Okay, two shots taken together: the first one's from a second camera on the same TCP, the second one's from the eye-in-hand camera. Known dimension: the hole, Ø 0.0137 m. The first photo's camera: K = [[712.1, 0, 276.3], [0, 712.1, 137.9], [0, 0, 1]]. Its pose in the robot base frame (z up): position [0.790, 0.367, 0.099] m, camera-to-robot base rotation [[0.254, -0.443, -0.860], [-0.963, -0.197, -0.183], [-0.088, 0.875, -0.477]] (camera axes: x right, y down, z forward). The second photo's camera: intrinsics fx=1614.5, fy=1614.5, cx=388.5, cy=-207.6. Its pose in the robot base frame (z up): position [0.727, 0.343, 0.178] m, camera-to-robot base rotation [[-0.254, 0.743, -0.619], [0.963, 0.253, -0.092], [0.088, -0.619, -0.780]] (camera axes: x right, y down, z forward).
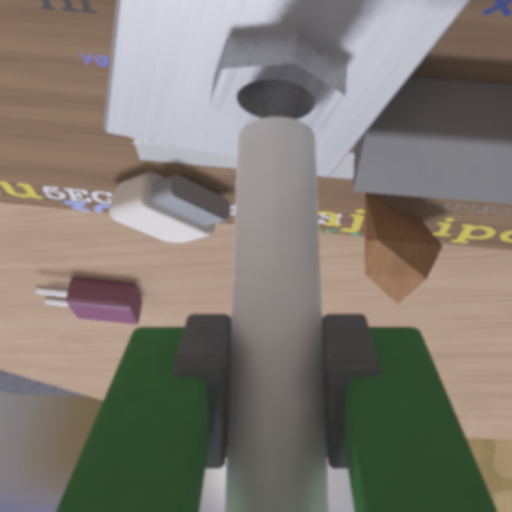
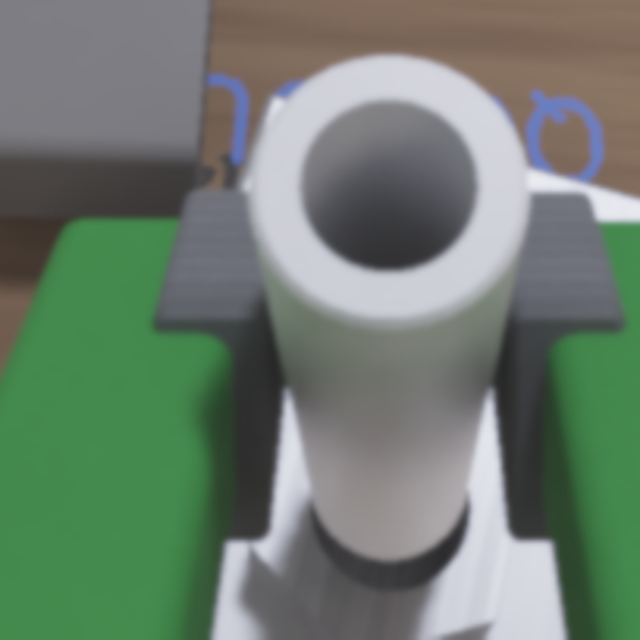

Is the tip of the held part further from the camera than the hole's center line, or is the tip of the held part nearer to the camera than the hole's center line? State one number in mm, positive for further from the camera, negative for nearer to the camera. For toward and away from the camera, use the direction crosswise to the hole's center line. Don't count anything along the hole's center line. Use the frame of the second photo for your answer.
0.3
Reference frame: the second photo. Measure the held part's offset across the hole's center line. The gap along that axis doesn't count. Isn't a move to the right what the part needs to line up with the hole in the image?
Yes
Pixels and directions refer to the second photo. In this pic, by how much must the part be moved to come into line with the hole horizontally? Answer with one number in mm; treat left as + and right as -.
-1.0 mm
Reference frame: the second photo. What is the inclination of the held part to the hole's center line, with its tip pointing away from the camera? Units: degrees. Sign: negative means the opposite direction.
6
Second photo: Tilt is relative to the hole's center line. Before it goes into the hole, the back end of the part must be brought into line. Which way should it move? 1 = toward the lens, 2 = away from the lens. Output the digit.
2
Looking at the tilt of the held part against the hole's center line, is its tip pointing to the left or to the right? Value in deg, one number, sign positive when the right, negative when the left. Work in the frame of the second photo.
3
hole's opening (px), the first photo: (275,101)
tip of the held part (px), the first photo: (276,139)
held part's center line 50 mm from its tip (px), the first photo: (276,462)
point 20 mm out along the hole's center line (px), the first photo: (264,208)
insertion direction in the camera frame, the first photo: [0.09, -0.87, 0.48]
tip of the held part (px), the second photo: (389,471)
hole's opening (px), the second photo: (391,503)
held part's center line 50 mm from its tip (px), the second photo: (389,290)
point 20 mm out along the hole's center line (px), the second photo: (415,429)
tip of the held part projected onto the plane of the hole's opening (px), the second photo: (381,495)
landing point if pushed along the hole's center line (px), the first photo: (280,103)
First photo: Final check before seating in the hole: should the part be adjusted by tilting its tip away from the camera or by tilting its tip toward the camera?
It should be adjusted by tilting its tip 5° toward the camera.
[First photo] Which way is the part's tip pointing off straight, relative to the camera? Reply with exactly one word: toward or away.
away
